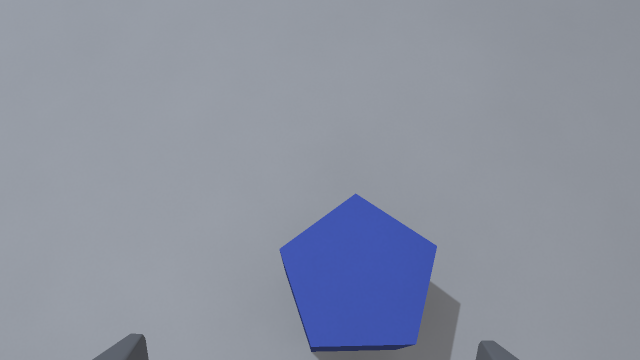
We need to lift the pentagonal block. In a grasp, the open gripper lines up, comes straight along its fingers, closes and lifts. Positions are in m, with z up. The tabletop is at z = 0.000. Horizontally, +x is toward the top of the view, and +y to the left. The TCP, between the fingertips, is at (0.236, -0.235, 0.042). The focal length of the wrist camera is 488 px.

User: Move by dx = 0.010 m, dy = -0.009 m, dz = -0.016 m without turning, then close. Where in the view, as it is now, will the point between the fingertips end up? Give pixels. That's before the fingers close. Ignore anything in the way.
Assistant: (348, 319)

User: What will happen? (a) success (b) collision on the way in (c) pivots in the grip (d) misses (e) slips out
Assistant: a
